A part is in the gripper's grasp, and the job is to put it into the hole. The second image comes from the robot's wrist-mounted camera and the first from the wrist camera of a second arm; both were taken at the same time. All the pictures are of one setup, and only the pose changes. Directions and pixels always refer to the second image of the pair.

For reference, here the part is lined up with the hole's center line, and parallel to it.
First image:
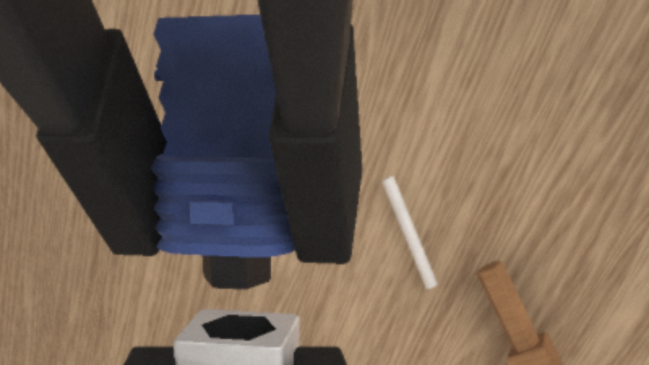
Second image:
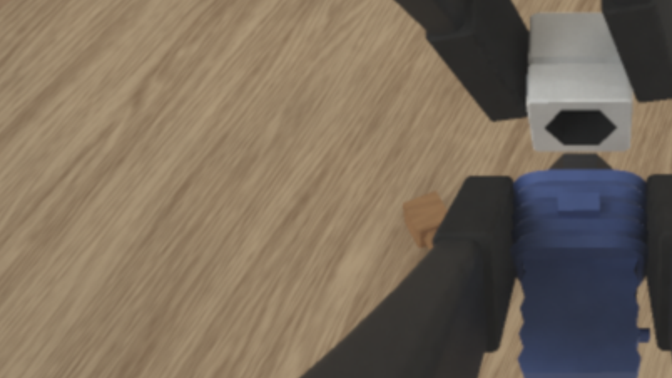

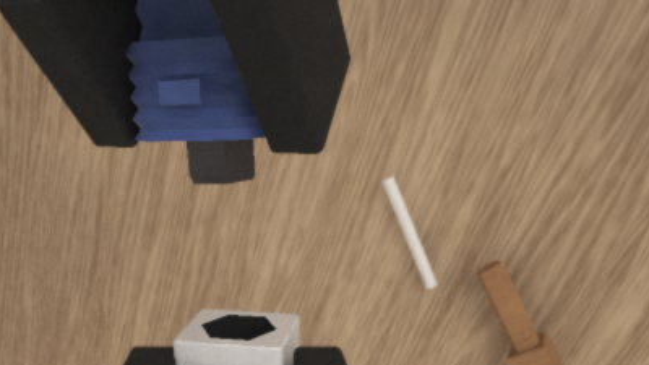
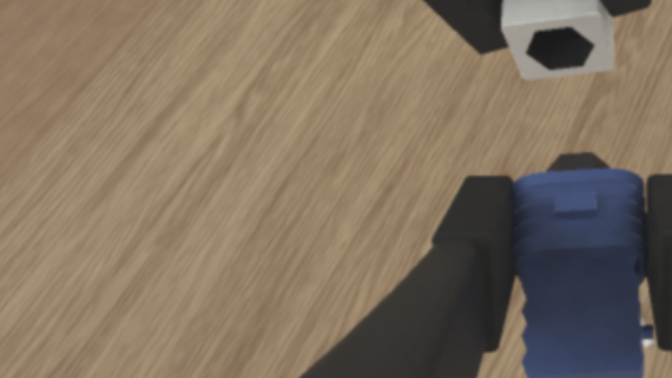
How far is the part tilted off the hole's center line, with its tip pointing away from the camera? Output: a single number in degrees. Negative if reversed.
0
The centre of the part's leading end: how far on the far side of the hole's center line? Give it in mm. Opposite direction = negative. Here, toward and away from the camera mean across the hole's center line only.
3.1
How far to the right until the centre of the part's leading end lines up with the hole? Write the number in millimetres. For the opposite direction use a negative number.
-4.0
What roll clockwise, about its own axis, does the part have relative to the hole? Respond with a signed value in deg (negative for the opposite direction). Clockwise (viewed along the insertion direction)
7
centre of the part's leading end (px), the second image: (577, 167)
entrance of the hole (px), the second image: (559, 49)
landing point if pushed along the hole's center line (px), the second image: (578, 59)
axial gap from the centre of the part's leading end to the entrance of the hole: 27.2 mm

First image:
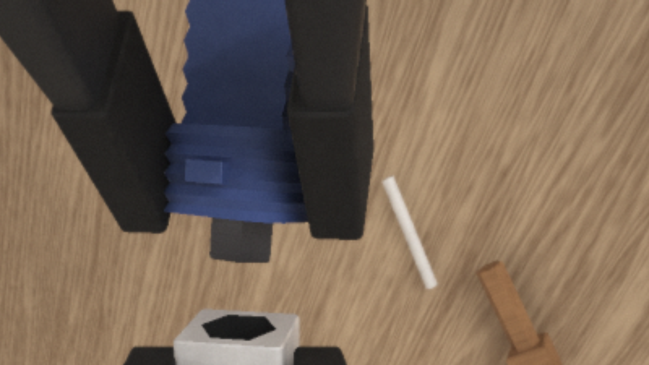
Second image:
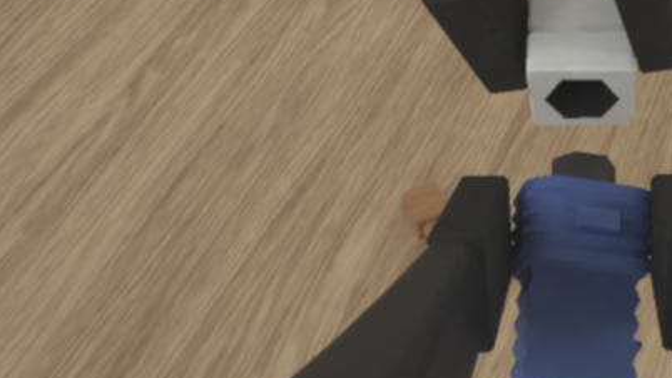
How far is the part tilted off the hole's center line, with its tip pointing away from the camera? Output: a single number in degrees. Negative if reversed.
-10
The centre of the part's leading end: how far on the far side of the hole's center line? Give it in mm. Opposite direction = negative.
4.2
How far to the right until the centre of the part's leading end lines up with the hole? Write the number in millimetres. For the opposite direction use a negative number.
-0.5
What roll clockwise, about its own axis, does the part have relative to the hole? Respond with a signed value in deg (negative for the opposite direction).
16
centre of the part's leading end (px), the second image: (584, 162)
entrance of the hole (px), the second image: (582, 99)
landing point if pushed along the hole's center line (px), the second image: (584, 111)
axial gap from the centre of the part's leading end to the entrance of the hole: 12.3 mm

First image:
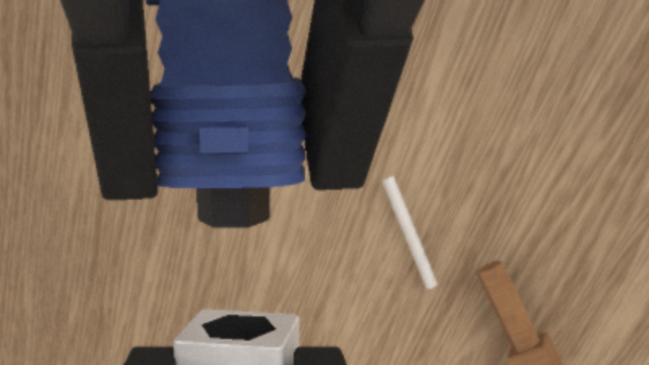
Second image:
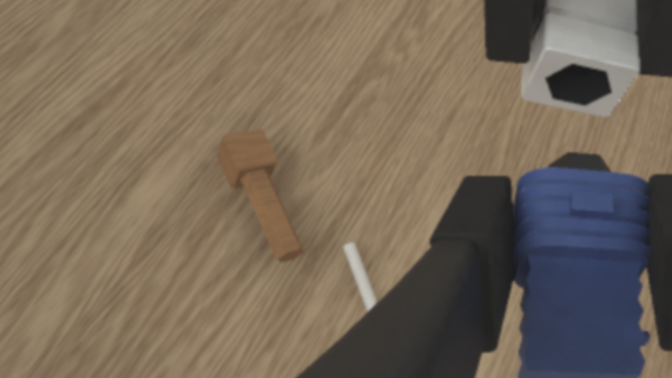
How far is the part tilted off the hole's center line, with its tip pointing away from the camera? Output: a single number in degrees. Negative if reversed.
0
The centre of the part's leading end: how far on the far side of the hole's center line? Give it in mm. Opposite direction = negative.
-0.7
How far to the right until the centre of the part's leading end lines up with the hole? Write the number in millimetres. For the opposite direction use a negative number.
-0.2
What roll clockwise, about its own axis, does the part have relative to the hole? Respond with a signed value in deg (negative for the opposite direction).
-11
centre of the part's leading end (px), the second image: (579, 167)
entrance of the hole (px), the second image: (579, 85)
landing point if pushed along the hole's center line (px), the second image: (580, 83)
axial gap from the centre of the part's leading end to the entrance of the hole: 20.7 mm
